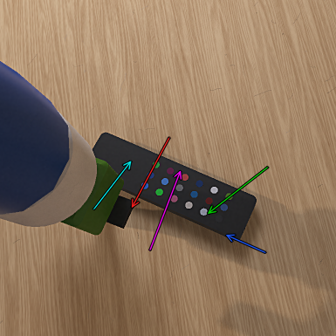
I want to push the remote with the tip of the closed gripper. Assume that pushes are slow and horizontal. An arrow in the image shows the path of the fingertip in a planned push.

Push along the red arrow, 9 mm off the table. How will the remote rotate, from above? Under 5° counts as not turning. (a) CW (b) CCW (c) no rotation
b
